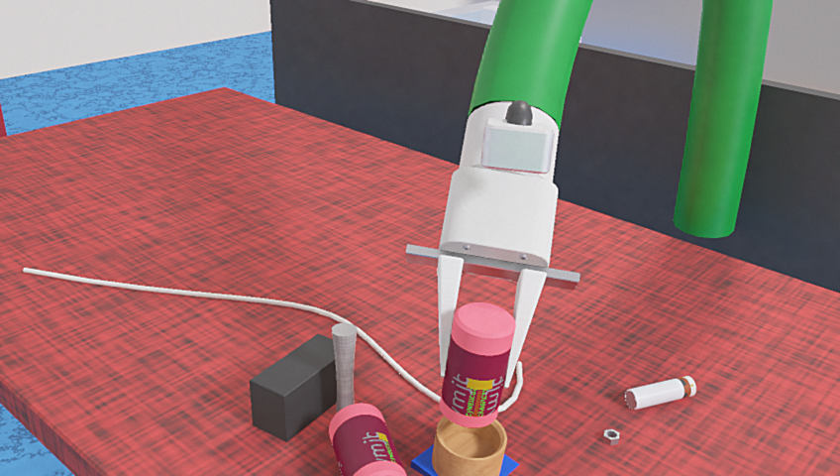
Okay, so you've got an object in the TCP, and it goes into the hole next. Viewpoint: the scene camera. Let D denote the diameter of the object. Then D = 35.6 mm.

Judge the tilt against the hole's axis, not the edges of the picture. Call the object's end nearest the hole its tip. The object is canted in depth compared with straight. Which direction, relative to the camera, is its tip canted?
Toward the camera

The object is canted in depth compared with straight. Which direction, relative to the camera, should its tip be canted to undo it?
Away from the camera

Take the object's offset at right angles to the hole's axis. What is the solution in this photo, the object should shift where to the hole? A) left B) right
B
